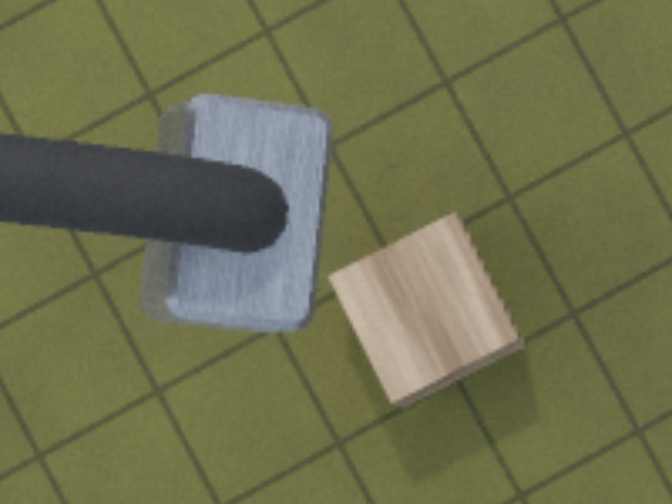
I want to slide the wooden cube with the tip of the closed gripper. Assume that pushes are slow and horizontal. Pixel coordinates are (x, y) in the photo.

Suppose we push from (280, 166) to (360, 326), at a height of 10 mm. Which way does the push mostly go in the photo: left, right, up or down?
down

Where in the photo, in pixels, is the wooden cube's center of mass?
(428, 311)

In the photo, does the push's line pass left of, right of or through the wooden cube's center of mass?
Left of it

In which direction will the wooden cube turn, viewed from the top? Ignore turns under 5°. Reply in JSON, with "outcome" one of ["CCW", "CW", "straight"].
{"outcome": "CCW"}
